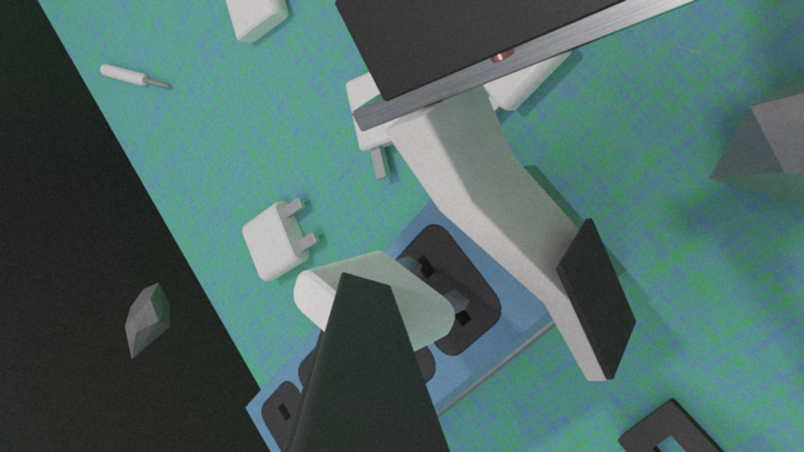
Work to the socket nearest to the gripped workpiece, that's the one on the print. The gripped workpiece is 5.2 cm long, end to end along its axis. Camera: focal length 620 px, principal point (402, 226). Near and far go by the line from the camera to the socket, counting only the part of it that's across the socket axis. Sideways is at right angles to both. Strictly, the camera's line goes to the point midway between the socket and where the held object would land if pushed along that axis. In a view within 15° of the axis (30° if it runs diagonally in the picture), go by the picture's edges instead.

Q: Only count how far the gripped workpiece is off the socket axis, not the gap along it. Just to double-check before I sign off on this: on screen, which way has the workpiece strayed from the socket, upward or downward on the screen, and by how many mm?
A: Upward, 4 mm

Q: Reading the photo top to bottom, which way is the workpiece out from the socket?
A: Toward the top

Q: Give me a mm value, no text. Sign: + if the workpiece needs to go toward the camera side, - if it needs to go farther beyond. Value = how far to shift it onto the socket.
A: -3

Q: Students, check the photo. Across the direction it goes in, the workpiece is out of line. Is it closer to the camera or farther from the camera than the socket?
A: Closer

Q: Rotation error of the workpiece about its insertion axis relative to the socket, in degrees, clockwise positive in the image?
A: -19
